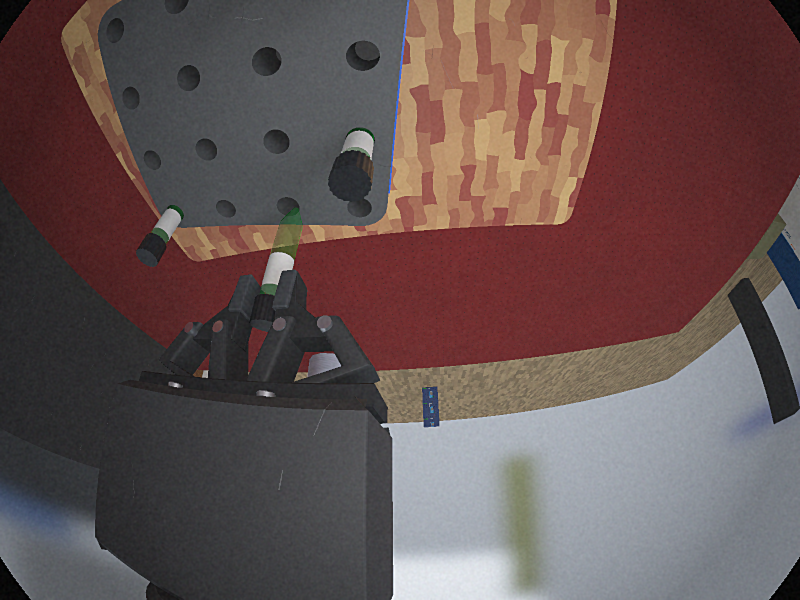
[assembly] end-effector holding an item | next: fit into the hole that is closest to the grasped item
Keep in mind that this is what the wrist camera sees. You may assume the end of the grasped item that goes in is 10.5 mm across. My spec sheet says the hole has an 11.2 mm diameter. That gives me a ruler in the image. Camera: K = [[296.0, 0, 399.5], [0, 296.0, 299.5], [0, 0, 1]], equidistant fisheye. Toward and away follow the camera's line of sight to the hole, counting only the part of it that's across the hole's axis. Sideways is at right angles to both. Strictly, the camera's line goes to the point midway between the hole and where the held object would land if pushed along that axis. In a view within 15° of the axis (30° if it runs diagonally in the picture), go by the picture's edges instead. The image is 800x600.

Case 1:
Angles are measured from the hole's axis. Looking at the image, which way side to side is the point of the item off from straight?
Left
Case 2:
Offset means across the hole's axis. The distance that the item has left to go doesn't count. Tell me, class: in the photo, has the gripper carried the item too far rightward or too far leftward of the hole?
It has carried it too far rightward.
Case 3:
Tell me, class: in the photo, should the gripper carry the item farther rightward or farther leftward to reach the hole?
It should carry it farther leftward.
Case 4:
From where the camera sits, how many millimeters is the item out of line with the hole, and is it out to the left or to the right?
4 mm, to the right
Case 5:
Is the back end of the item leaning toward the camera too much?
No
